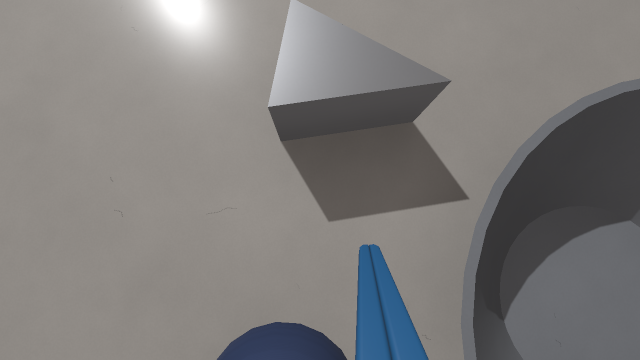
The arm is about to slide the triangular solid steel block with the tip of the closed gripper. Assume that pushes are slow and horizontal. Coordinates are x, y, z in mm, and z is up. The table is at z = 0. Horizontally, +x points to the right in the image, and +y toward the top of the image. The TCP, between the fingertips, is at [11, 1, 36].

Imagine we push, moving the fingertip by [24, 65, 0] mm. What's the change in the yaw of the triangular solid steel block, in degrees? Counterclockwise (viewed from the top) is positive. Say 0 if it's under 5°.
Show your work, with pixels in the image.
The push goes from [368, 248] to [426, 72].
In the image, it goes mostly up.
The center of mass is at [333, 87]. Projected to the push's height, it's at [335, 69].
The push's line passes right of the center of mass.
Pushing up, right of the center of mass, turns it counterclockwise.
Answer: 13

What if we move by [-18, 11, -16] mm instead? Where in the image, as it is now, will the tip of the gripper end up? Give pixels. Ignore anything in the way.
[315, 218]

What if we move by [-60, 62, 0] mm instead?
[204, 80]

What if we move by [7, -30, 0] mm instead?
[390, 341]

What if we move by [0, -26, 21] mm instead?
[384, 355]
